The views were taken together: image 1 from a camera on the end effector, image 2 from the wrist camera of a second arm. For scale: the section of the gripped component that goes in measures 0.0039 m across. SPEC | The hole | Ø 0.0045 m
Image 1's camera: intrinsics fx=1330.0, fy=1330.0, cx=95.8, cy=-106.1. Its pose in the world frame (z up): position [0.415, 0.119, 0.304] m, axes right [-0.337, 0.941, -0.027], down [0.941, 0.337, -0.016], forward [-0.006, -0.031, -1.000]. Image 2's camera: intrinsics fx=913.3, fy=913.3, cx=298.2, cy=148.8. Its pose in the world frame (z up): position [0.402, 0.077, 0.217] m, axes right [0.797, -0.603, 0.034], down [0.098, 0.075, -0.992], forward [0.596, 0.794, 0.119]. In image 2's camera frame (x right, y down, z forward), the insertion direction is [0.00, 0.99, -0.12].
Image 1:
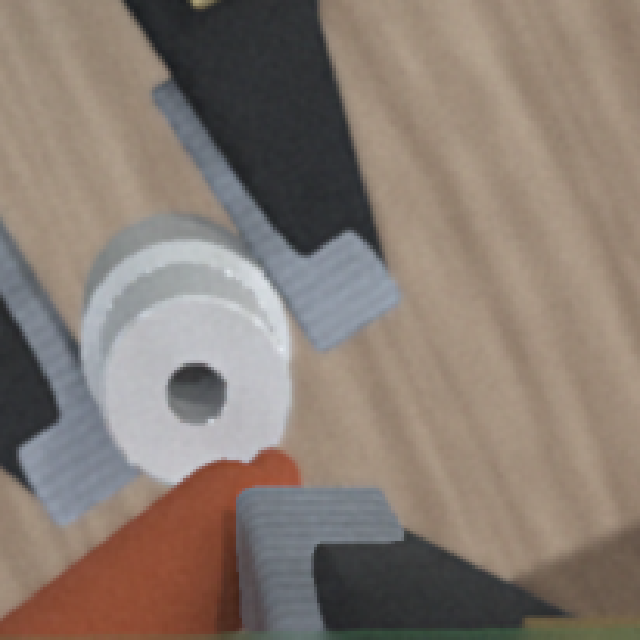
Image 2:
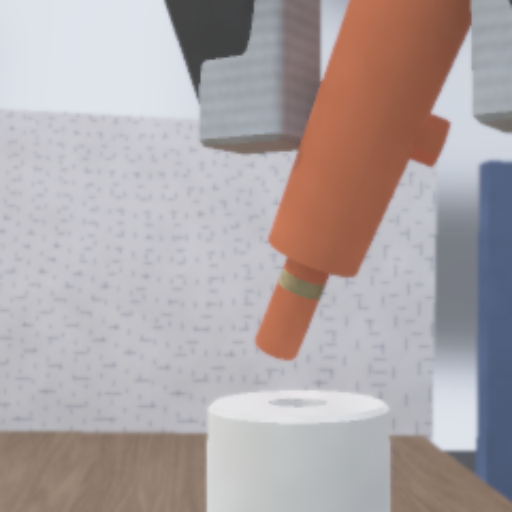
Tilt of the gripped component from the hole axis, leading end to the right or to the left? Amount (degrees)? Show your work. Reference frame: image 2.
Leading end at (275, 349)
30 mm back along its center line: (405, 22)
If it were straight, that would be at (276, 11)
The difference has a component of 123.6 px to the right
At about 11.61 px/mm, that's 123.6 / 11.61 = 10.6 mm
Its back end leans asin(10.6 / 30) = 21° that way, so its leading end points to the left
Answer: left, 21°
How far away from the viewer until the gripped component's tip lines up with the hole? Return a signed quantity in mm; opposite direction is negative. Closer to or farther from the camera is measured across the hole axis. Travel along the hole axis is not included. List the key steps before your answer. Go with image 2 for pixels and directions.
Image 2: leading end at (275, 349), hole at (298, 402)
Image 1: leading end at (276, 475), hole at (196, 394)
Let g be the gap along the axis, d the offset away from image 2's camera, and s the offset to the right in image 2
s ≈ -1.9 mm
In image 2 it looks 4.4 mm out along the axis: 0.99 g + 0.15 d = 4.4
In image 1 it looks 6.5 mm out along the axis: 0.33 g + 0.88 d + 0.34 s = 6.5
Solving: g = 3.4 mm, d = 6.8 mm
Answer: -6.8
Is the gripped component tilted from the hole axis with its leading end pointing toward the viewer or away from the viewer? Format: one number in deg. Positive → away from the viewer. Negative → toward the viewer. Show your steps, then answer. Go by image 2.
If it were straight, the gripped component would be seen about 85° from end-on
It's seen about 69° from end-on
Its back end leans 85 - 69 = 16° toward the viewer, so its leading end points away from the viewer
Answer: +16
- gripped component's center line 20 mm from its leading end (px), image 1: (165, 594)
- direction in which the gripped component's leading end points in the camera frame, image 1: [0.44, 0.05, 0.90]
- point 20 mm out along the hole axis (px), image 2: (298, 150)
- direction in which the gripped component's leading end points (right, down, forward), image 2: [-0.36, 0.92, 0.15]
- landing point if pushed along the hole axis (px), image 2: (275, 390)
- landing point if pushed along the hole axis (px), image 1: (269, 456)
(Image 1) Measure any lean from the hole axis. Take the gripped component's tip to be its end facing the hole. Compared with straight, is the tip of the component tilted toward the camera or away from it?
The tip is tilted 9° away from the camera.
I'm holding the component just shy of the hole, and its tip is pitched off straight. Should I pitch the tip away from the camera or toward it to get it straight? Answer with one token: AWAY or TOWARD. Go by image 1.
TOWARD
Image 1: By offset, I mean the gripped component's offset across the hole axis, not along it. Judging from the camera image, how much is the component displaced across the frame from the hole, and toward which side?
3.9 mm toward the right
